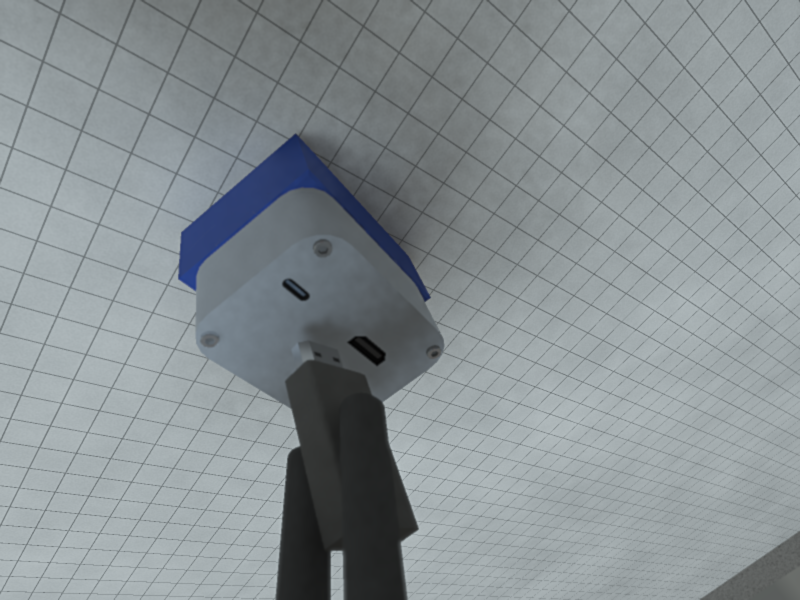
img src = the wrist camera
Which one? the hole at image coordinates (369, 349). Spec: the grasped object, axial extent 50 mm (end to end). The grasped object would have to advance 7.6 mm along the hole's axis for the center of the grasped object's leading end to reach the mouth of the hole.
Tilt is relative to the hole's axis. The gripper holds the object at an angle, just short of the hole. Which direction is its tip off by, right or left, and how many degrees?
Left, 2 degrees

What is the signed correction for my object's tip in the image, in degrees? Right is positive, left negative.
2°

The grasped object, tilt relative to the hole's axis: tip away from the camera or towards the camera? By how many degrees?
towards, 11°

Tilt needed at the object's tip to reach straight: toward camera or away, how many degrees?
Away, 11°

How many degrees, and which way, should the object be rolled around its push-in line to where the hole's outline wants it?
13° clockwise.

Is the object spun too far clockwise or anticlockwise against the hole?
anticlockwise

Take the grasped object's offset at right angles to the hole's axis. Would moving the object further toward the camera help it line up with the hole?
No

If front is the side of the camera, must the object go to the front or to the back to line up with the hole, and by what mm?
To the back, 13.0 mm.
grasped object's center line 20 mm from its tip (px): (337, 414)
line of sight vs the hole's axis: 44°
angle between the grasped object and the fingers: 20°
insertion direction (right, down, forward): [-0.28, -0.60, 0.75]
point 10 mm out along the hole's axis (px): (377, 373)
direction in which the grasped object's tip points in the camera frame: [-0.33, -0.72, 0.62]
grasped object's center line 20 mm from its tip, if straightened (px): (331, 406)
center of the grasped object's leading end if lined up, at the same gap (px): (375, 367)
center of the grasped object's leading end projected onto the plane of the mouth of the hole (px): (313, 331)
